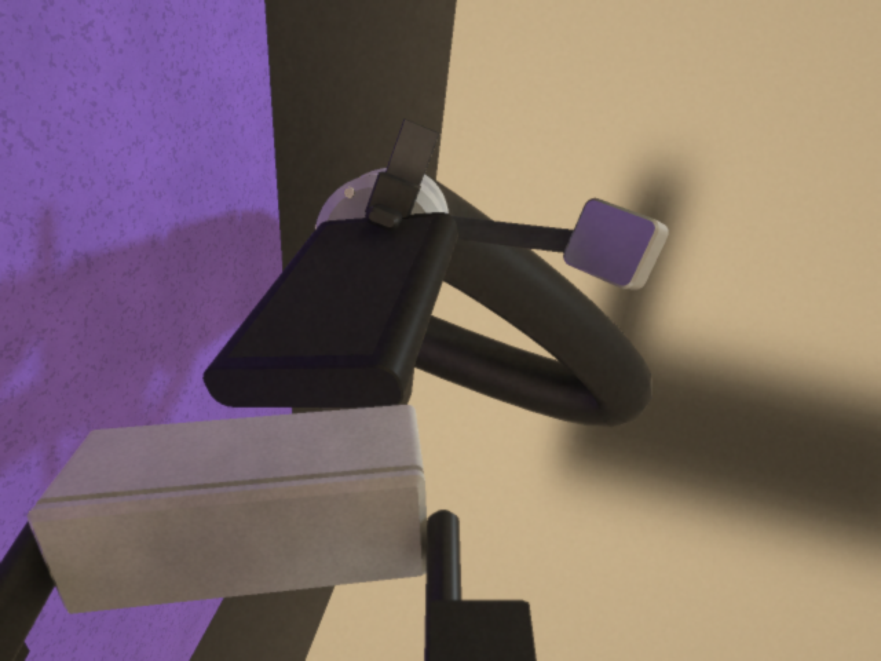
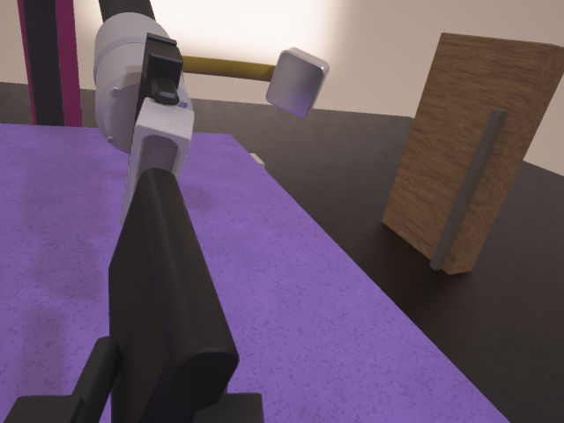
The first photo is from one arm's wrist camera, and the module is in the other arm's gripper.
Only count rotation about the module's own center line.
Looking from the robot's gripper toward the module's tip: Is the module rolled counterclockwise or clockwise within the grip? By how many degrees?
29 degrees clockwise

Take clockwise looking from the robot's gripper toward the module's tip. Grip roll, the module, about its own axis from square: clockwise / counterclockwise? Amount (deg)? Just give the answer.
29 degrees clockwise

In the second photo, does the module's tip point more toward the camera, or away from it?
away
